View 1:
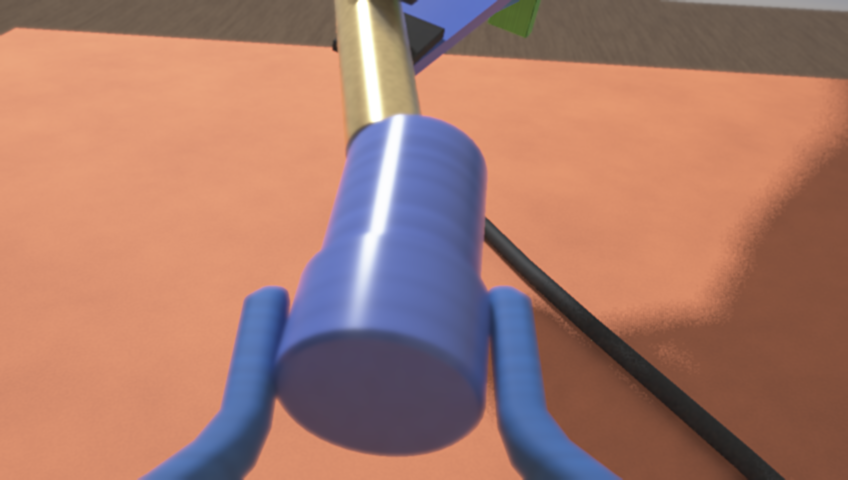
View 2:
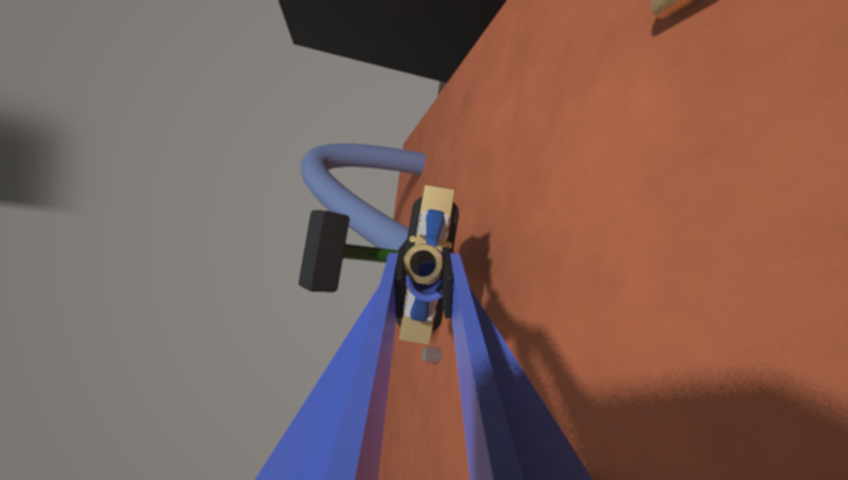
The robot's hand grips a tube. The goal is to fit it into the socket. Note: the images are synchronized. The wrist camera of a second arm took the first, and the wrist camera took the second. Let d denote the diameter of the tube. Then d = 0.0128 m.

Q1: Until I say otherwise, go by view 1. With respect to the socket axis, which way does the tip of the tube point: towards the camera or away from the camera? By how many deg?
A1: away, 1°

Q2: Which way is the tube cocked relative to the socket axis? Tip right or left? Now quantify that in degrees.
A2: right, 13°

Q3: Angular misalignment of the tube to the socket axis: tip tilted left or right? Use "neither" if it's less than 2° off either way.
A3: right

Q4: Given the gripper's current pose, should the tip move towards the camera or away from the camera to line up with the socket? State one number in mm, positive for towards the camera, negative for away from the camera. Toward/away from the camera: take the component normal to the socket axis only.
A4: 0

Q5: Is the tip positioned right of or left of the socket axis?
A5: left

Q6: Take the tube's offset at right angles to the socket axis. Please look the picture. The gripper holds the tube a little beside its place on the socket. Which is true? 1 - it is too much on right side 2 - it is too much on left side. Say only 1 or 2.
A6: 2
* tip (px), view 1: (386, 151)
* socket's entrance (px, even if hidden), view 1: (416, 173)
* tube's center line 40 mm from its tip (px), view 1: (369, 12)
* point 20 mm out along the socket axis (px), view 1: (429, 99)
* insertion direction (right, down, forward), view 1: [-0.11, 0.69, -0.72]
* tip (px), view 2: (427, 270)
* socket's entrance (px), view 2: (428, 279)
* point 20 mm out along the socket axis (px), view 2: (427, 289)
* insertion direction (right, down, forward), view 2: [0.02, -0.08, 1.00]
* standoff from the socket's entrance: 4 mm
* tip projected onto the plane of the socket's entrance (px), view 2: (427, 269)
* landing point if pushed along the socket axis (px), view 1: (383, 166)

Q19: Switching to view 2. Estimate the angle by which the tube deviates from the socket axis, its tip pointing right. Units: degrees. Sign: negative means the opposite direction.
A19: 1
